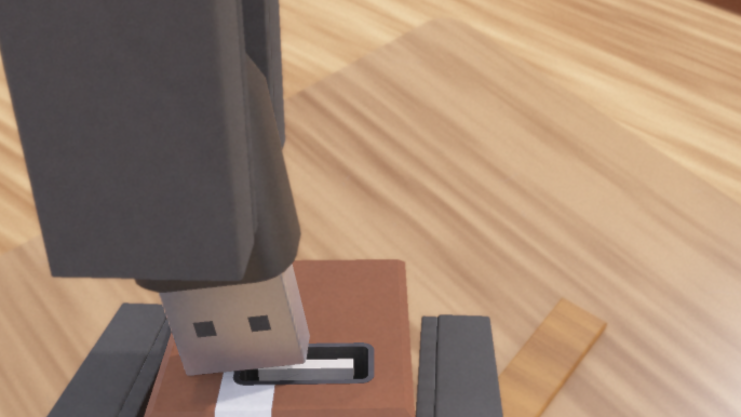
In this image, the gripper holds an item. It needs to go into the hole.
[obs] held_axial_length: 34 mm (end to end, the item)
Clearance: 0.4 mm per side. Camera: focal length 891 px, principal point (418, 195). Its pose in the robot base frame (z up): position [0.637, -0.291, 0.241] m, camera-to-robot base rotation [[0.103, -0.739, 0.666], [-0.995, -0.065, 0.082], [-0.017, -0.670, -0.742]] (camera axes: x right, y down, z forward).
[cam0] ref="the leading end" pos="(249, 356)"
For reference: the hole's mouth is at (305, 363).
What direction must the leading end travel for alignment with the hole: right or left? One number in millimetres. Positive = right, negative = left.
5.5
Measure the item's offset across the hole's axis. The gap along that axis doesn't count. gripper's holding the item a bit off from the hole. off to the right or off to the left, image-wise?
to the left
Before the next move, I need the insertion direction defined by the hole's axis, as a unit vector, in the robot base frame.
[-0.34, 0.00, -0.94]
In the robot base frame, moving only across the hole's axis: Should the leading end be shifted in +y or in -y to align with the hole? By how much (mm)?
-y, 5.5 mm
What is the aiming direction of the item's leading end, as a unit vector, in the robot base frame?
[-0.28, -0.14, -0.95]
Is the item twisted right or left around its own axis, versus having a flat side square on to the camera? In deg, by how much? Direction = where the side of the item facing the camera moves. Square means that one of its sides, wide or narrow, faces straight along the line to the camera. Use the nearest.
Left, 19°
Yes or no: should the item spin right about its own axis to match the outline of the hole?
Yes
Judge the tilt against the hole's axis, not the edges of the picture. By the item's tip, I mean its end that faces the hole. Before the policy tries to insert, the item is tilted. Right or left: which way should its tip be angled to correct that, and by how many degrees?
Left, 9 degrees
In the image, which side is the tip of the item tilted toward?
Right
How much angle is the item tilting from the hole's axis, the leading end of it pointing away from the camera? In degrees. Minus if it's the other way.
1
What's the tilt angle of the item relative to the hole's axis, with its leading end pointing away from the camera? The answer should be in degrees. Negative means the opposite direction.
1
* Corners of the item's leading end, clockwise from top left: (195, 347), (310, 335), (305, 365), (186, 377)
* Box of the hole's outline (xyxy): [238, 346, 368, 381]
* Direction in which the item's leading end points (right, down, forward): [0.13, 0.85, 0.51]
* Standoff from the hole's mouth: 1.1 mm
